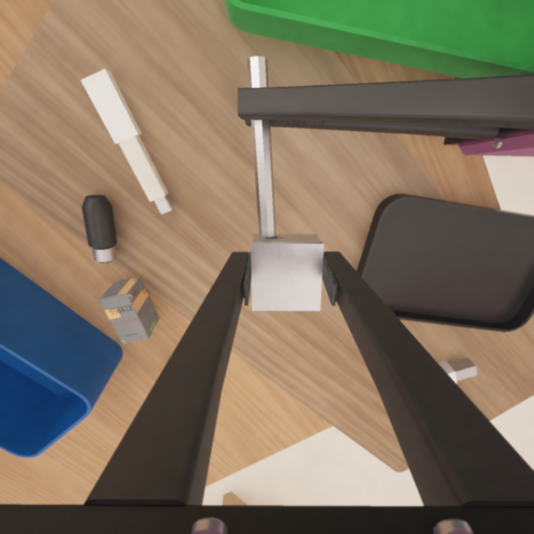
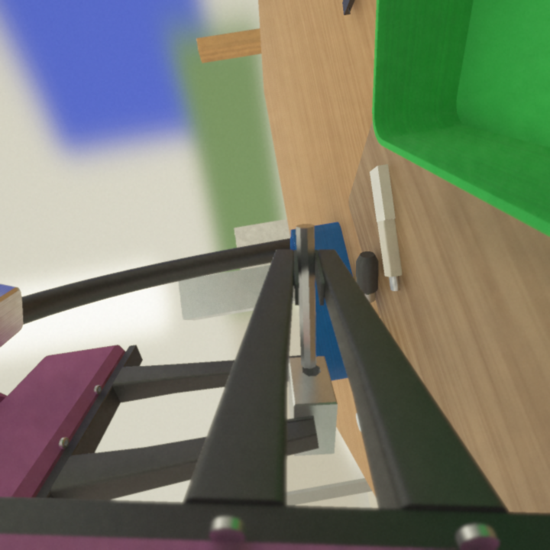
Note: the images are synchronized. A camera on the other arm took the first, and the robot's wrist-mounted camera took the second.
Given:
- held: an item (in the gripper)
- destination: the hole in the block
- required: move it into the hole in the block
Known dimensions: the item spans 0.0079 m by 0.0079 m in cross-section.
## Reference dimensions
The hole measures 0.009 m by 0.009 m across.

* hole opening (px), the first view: (274, 237)
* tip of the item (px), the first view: (267, 235)
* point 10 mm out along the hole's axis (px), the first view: (274, 217)
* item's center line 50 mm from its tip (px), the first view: (261, 125)
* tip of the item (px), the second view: (308, 363)
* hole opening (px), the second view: (311, 369)
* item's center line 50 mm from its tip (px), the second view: (306, 277)
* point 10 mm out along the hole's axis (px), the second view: (311, 354)
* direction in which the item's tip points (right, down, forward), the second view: [0.06, 0.93, 0.37]
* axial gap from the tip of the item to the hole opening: 1.3 mm
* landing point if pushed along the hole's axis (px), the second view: (308, 365)
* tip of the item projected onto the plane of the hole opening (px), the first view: (267, 237)
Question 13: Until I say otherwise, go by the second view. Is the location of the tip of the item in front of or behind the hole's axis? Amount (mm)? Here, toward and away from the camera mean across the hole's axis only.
behind, 3.2 mm
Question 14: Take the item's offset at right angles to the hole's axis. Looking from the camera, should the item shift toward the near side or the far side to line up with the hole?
Near side
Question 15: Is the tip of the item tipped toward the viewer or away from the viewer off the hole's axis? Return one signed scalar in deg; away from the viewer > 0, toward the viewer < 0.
-3
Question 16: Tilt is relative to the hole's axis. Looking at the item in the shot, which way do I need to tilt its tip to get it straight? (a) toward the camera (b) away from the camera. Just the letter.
b
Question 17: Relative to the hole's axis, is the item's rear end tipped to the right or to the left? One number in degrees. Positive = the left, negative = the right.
2
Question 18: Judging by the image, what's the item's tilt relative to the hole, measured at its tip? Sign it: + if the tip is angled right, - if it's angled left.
2°
